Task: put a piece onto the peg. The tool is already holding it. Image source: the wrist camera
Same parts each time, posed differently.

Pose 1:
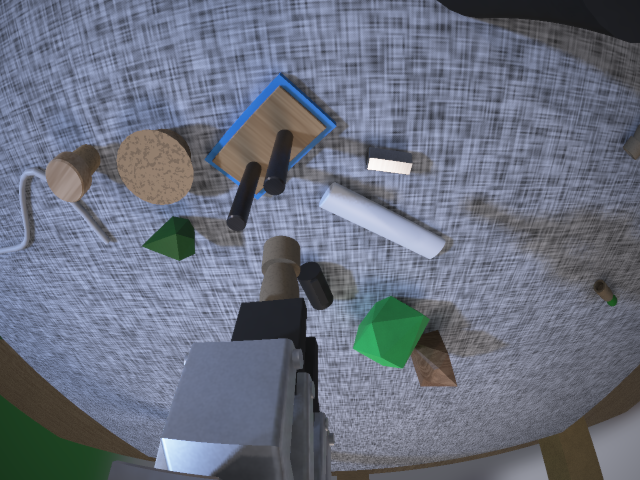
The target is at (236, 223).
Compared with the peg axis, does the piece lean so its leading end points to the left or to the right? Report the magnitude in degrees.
Left, 4 degrees

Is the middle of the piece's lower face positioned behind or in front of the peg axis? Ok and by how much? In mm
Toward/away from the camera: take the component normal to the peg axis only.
In front, 10.6 mm

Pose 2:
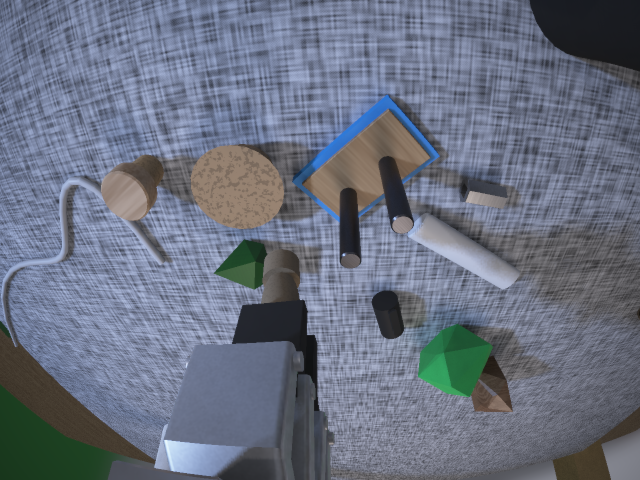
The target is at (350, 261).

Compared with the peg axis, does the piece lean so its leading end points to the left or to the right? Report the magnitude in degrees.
Left, 6 degrees

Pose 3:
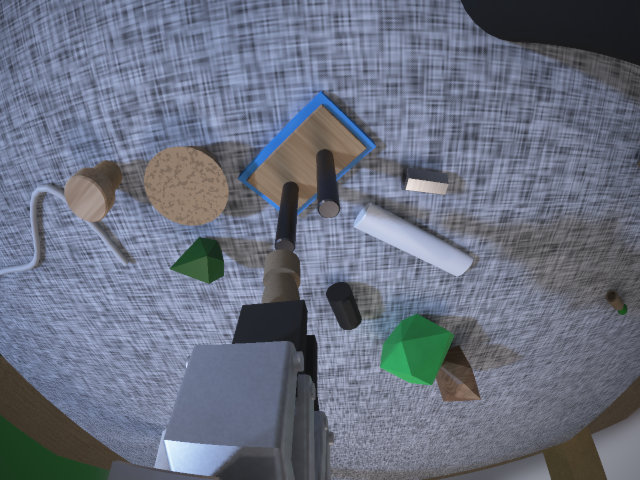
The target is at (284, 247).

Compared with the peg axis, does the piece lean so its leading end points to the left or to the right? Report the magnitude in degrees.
Left, 2 degrees

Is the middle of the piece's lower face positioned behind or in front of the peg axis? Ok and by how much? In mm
In front, 1.7 mm

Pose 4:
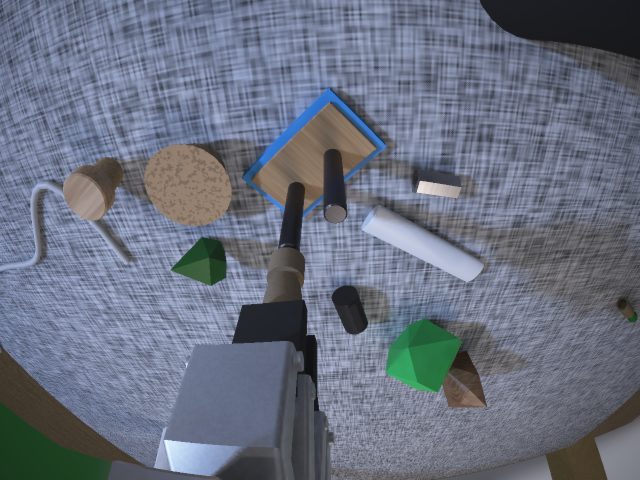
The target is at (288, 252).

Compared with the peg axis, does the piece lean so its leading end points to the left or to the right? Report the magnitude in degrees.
0 degrees

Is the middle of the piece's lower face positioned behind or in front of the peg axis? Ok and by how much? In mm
0.0 mm

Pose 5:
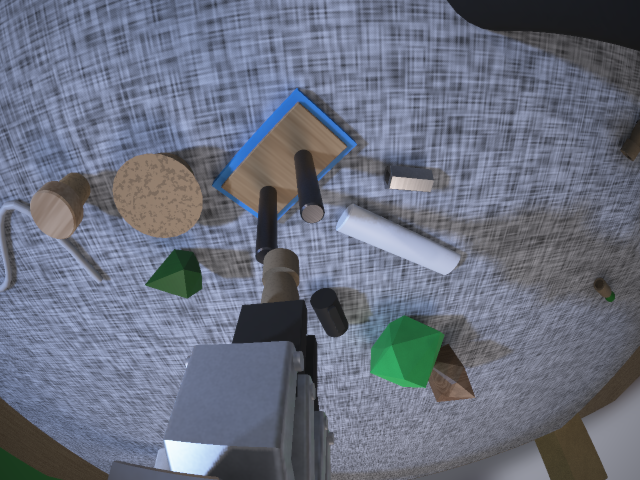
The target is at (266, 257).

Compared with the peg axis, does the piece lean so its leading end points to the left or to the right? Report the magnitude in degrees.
Right, 2 degrees

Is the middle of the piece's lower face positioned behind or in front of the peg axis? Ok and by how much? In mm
Behind, 1.6 mm
